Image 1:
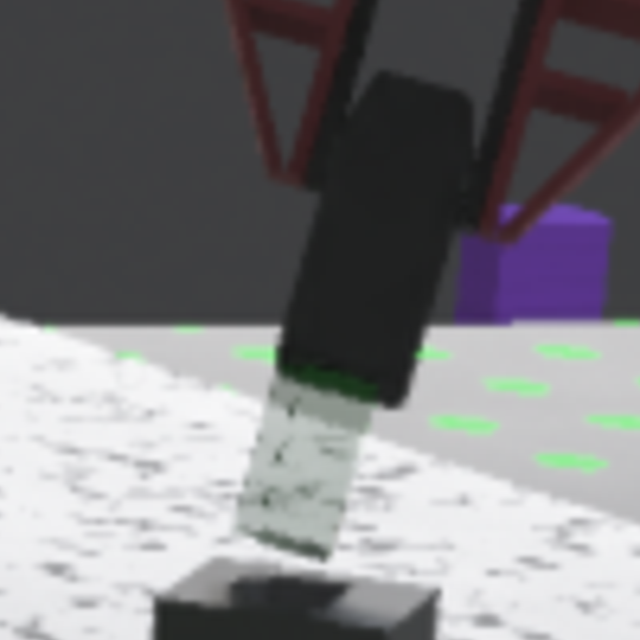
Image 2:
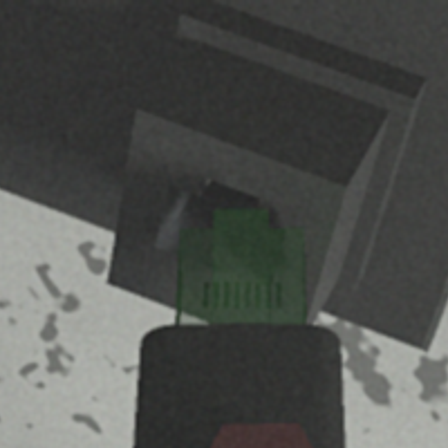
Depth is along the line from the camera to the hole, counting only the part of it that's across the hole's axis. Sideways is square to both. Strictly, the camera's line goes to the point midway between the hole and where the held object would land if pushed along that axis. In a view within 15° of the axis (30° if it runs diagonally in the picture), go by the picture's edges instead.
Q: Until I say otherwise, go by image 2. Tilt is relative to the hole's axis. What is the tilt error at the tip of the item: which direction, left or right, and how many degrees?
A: Left, 21°
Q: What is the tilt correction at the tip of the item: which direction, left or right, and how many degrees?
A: Right, 21°
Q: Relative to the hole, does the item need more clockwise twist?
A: Yes.
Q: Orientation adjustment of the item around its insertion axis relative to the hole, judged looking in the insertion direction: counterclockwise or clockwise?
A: clockwise
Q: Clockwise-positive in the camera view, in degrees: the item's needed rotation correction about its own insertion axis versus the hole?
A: 11°
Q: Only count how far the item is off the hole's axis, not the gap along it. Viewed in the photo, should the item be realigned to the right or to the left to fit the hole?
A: Left
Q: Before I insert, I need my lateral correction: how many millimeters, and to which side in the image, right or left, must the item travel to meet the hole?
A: 2.6 mm, left
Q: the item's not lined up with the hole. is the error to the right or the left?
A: to the right
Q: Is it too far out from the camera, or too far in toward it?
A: Too far in toward the camera, 2.4 mm.
